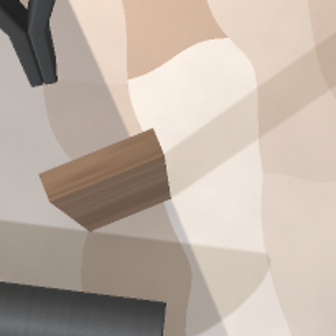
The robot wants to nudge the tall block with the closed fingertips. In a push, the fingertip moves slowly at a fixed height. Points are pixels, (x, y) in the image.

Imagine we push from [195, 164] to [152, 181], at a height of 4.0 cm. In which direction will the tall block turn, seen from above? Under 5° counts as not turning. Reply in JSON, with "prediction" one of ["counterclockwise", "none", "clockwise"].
{"prediction": "none"}

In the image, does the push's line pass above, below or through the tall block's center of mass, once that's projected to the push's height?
Through it
